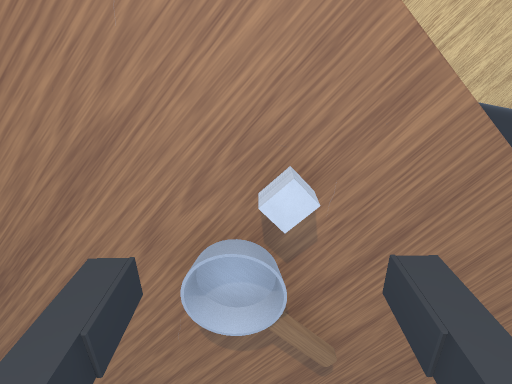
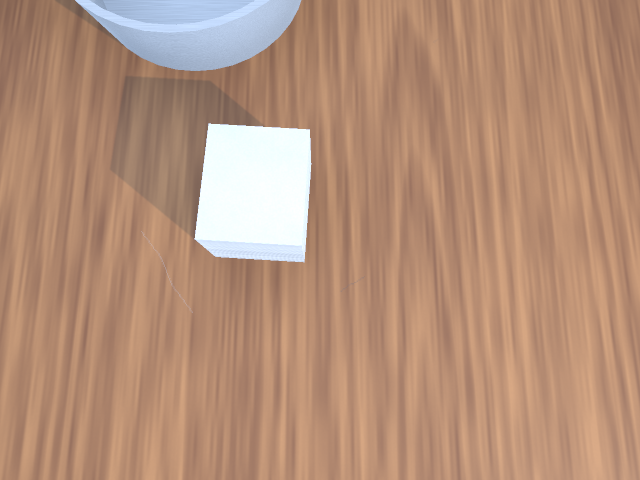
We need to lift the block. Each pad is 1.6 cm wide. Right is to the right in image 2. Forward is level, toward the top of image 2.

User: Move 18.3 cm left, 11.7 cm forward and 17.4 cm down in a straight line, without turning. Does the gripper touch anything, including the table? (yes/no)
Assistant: yes
